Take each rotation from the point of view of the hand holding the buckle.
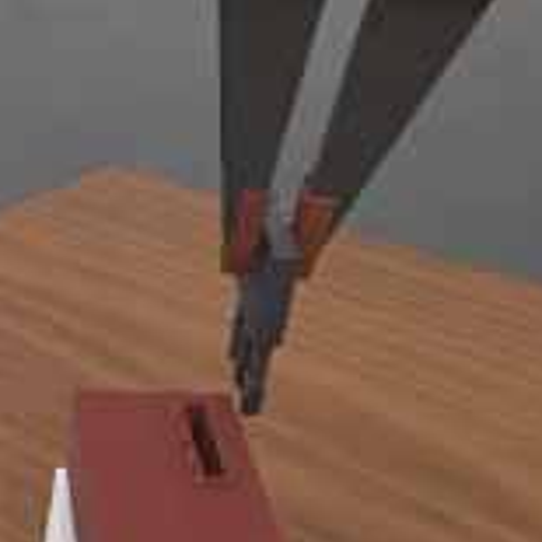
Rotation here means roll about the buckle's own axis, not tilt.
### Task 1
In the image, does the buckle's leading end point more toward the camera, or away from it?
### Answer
Away
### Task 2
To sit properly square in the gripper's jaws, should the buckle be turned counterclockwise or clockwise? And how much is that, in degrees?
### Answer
0 degrees
